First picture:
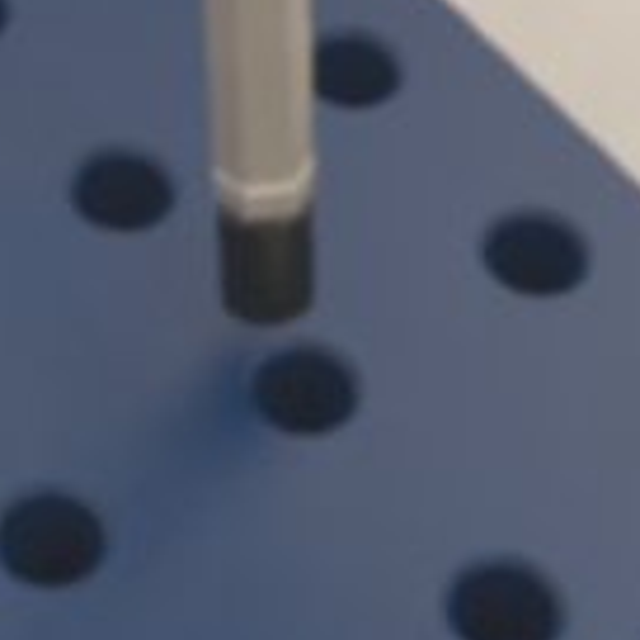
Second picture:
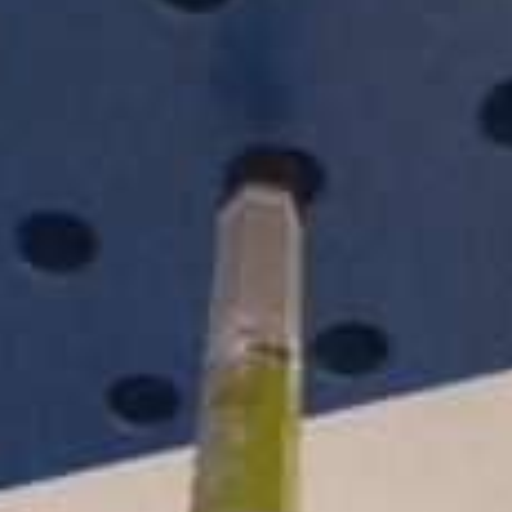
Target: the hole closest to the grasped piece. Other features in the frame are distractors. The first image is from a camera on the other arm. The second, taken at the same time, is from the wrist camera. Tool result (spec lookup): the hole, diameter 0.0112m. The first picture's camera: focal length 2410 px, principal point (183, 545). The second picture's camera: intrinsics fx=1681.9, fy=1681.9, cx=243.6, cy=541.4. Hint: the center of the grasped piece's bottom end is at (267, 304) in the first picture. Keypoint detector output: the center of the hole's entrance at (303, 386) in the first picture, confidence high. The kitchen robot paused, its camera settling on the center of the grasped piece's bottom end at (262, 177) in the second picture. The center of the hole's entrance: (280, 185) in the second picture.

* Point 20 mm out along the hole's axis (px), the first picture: (324, 266)
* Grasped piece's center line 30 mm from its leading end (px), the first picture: (258, 52)
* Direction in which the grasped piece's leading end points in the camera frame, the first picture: [0.05, 0.74, 0.67]
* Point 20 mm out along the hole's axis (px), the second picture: (282, 286)
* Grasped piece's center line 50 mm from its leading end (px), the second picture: (253, 360)
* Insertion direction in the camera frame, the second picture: [0.00, -0.77, 0.64]
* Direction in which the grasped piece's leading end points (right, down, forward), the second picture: [0.03, -0.56, 0.83]
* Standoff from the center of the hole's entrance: 7 mm
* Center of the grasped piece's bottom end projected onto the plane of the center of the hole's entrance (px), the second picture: (262, 145)
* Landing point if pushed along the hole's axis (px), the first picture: (262, 343)
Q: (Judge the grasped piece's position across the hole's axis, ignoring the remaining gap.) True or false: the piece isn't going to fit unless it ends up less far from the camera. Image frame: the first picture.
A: True
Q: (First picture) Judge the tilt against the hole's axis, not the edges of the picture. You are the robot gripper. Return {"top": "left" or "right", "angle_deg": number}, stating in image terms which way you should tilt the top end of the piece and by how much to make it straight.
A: {"top": "right", "angle_deg": 8.6}
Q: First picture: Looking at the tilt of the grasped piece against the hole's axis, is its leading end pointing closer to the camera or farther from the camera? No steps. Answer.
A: Closer
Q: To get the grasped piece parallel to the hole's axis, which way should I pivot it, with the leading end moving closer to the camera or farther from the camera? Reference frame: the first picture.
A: Farther
